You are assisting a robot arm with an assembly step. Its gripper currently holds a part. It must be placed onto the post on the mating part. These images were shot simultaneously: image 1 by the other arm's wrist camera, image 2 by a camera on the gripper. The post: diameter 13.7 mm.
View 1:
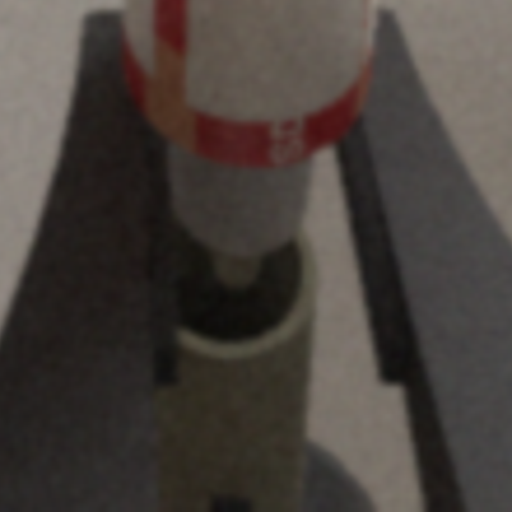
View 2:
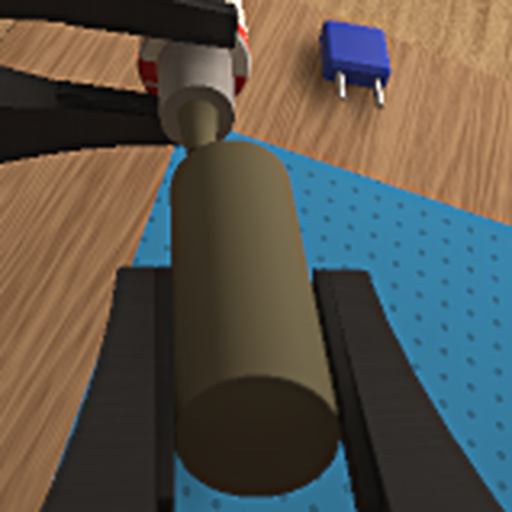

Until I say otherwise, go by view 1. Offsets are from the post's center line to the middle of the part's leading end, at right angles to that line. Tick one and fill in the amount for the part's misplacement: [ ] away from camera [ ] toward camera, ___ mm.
Away from camera, 4.2 mm
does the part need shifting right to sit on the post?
yes
